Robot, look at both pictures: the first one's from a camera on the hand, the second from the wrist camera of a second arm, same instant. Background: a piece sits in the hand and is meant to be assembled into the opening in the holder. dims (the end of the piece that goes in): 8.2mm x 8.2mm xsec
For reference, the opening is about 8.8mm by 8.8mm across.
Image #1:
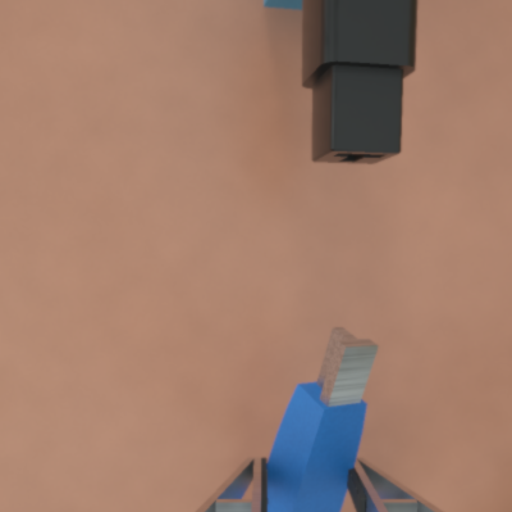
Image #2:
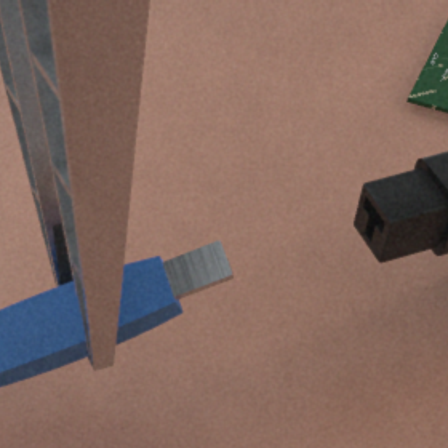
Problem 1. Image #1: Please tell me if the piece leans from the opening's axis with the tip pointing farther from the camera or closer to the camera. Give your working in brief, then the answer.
If it were straight, the piece would be seen about 97° from end-on
It's seen about 112° from end-on
Its tail end leans 112 - 97 = 15° farther from the camera, so its tip points closer to the camera
So: Closer

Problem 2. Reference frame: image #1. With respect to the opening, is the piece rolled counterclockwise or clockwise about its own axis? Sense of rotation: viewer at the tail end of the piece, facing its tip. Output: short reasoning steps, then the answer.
Across its tip, its midline runs from [333, 337] to [365, 335]
Matched to the opening, that would run from [330, 334] to [368, 338]
So it's rolled about 20° clockwise
So: Clockwise

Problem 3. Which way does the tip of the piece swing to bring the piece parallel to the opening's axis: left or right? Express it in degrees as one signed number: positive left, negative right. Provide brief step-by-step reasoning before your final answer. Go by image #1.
Tip at [349, 336]
30 mm back along its center line: [311, 460]
If it were straight, that would be at [346, 485]
The difference has a component of 36.4 px left
At about 4.84 px/mm, that's 36.4 / 4.84 = 7.5 mm
Its tail end leans asin(7.5 / 30) = 14° that way, so its tip points right
So: 14
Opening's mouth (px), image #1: [354, 158]
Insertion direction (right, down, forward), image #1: [0.00, -0.99, -0.15]
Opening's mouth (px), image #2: [371, 223]
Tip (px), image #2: [228, 262]
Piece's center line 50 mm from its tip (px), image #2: [17, 343]
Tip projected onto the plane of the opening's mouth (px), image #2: [370, 223]
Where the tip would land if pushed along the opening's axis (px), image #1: [353, 158]

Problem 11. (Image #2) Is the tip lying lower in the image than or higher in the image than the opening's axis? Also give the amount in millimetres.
Higher, 0.1 mm
